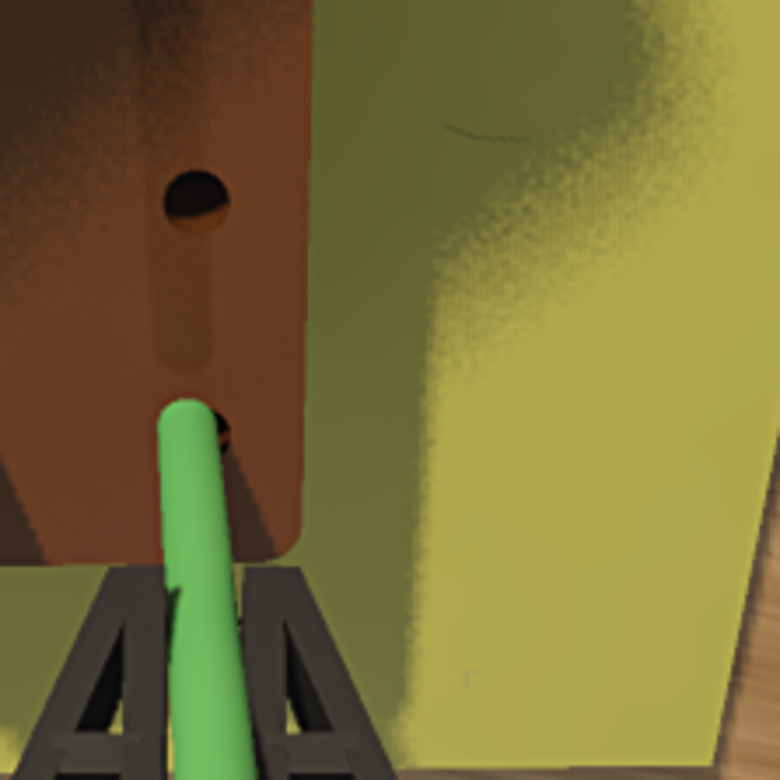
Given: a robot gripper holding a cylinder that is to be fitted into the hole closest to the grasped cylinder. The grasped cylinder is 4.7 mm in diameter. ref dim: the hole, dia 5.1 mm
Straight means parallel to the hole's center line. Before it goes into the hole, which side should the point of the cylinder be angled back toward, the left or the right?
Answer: It should be angled back toward the right.
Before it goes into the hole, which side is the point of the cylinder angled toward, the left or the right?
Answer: It's angled toward the left.
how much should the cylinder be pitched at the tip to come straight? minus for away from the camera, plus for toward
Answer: +1.5°
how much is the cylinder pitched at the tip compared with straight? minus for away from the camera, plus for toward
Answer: -1.5°
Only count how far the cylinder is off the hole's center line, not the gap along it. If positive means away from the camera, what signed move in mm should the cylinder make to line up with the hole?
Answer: +2.3 mm
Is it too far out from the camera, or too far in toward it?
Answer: Too far in toward the camera, 2.3 mm.
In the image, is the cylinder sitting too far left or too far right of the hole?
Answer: Left
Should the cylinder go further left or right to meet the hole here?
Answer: right
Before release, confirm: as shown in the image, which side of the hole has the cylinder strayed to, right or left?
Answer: Left
